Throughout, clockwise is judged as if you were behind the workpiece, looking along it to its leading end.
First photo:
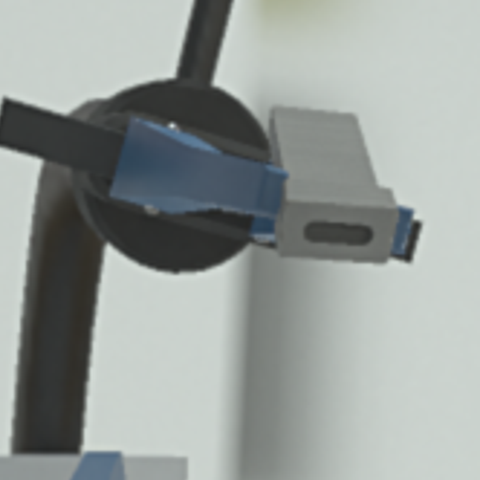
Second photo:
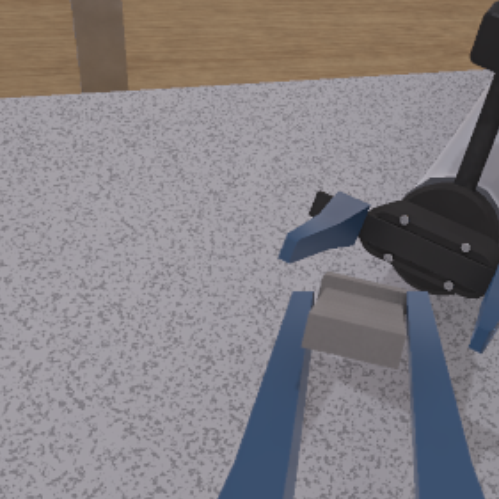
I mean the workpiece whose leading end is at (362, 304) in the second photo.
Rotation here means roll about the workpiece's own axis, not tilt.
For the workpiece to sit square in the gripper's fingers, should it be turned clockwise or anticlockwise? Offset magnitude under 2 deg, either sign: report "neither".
Anticlockwise
